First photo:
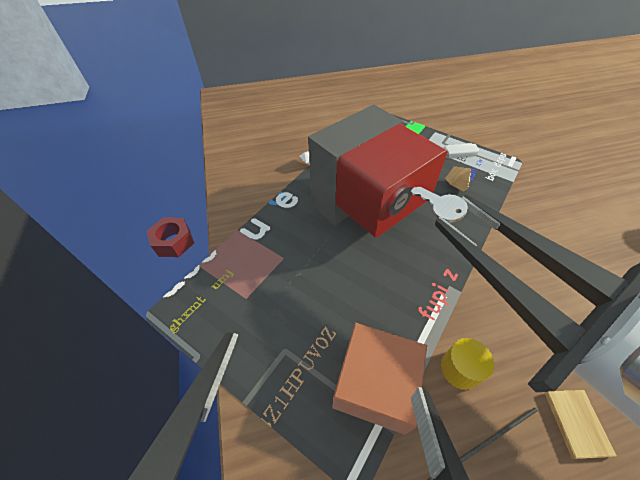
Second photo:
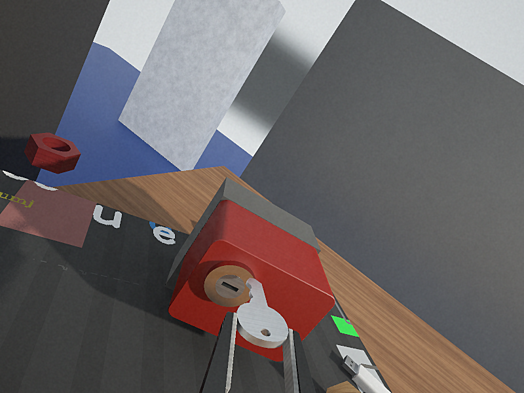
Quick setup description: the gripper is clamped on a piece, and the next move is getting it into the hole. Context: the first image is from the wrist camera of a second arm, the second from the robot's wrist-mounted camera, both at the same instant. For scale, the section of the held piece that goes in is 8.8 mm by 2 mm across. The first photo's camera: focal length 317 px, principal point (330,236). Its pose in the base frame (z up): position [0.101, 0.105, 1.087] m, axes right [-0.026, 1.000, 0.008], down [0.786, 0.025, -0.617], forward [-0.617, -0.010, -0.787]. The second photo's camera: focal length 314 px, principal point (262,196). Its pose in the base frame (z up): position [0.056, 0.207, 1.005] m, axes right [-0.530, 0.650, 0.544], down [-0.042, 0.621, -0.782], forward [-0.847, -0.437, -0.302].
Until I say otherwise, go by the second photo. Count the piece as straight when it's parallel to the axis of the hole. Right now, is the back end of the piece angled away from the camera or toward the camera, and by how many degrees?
Toward the camera, 5 degrees

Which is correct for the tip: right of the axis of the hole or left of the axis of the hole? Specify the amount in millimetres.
Right, 11 mm

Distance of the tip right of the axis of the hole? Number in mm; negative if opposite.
11

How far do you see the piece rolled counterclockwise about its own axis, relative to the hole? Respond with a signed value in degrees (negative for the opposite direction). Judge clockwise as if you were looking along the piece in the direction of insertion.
12

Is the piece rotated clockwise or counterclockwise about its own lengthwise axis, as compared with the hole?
Counterclockwise

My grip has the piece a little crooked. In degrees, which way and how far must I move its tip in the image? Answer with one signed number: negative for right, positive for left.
-6°

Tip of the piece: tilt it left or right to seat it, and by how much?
Right by 6°

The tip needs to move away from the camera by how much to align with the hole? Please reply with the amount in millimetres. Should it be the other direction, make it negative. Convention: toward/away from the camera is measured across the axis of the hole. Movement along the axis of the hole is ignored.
7

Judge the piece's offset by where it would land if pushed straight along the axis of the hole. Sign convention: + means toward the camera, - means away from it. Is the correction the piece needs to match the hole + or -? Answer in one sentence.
The correction is -.
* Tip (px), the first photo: (412,189)
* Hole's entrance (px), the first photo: (401,201)
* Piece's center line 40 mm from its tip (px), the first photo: (462,214)
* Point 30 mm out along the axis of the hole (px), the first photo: (432,224)
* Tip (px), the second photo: (251,279)
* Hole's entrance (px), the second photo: (230,286)
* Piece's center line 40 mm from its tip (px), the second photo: (265,341)
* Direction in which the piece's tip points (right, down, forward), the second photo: [-0.16, -0.31, 0.94]
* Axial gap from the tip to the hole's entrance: 4 mm
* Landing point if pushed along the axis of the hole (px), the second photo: (251,275)
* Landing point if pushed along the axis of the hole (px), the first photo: (408,187)

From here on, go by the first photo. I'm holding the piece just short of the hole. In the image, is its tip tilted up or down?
Down

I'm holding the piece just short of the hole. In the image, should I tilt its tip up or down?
Up
